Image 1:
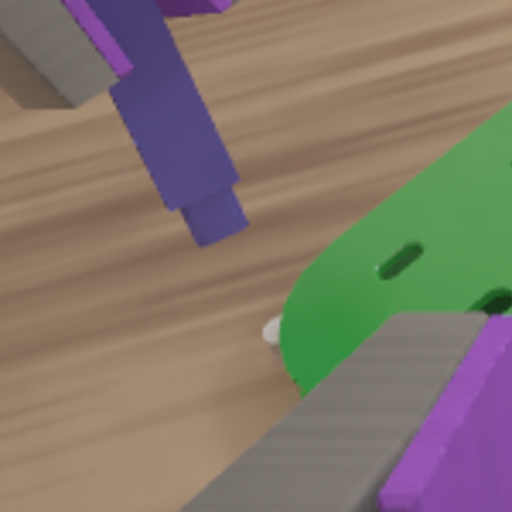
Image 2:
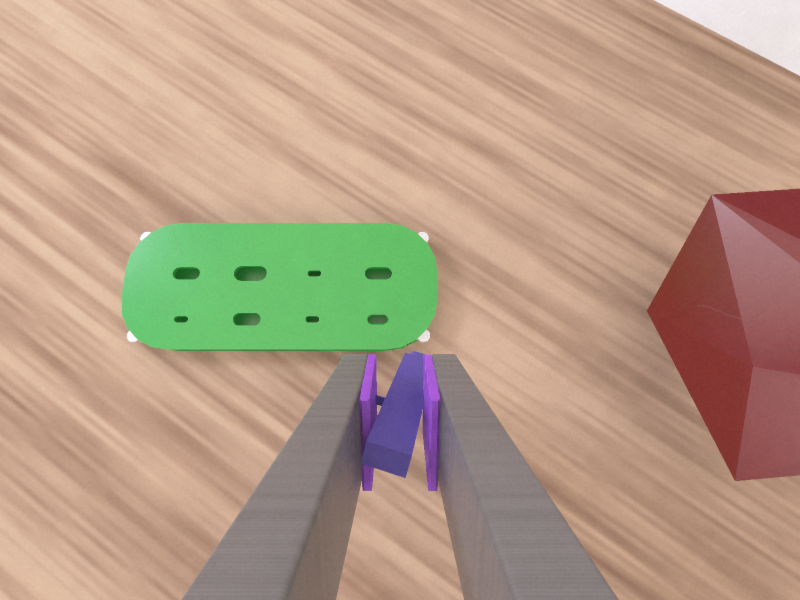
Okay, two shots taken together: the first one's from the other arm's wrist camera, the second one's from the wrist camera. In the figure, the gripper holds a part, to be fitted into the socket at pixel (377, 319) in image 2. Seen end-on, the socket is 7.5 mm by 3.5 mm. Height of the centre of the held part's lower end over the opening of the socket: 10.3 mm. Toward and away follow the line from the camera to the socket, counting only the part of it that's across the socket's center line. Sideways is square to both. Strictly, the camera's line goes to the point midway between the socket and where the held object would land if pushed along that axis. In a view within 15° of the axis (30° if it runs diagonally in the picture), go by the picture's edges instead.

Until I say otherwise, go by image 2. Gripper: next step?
Swing the part's back end 9.8 degrees right and 25.2 degrees up in the image, pivoting on its tip. Turn it 15.7 degrees counterclockwise, as seen from its back end. Move the part 15.3 mm left and 14.8 mm up in the image. Then slide it straight in.
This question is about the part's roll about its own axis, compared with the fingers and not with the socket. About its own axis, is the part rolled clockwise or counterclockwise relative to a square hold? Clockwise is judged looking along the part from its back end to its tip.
clockwise
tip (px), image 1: [224, 235]
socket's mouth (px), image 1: [399, 259]
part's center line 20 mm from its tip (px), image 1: [160, 106]
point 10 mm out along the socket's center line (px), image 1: [378, 212]
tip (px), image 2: [419, 356]
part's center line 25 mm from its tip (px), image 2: [409, 389]
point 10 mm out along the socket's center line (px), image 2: [376, 314]
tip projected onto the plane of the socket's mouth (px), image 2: [418, 358]
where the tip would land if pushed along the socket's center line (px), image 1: [250, 284]
